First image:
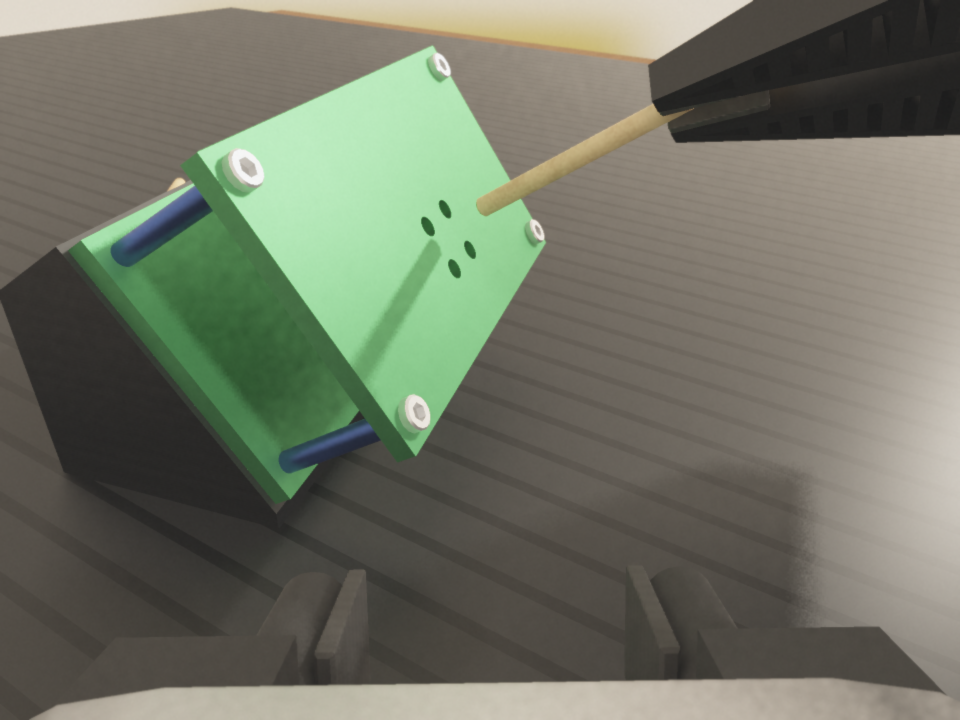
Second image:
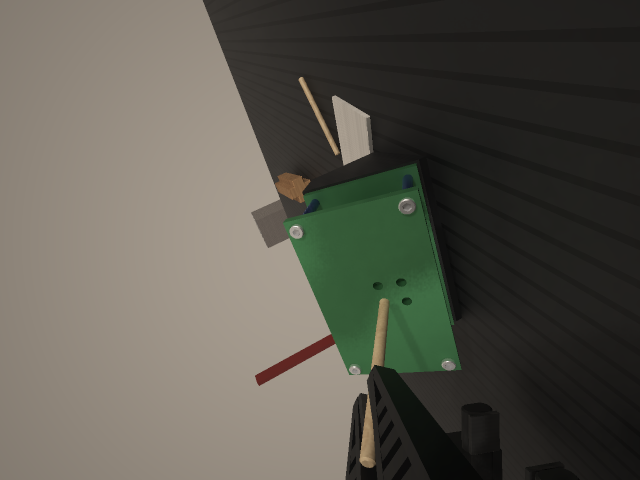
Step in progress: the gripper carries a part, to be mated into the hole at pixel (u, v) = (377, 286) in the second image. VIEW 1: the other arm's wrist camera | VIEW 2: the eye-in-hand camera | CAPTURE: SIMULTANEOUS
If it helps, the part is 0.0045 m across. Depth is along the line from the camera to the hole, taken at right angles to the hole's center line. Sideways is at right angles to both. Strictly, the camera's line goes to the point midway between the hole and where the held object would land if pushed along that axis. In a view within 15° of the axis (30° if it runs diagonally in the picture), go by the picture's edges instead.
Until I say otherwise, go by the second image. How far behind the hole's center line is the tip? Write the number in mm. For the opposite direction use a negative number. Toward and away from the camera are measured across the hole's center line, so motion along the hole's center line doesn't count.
1.3
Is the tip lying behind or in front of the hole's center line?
behind
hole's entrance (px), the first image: (445, 209)
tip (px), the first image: (480, 208)
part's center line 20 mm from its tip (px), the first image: (555, 168)
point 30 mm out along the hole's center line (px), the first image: (554, 149)
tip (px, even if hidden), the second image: (384, 301)
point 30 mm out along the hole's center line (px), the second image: (371, 330)
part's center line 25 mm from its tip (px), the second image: (380, 342)
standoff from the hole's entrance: 9.1 mm
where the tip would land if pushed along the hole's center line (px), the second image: (386, 289)
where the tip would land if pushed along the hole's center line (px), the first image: (448, 225)
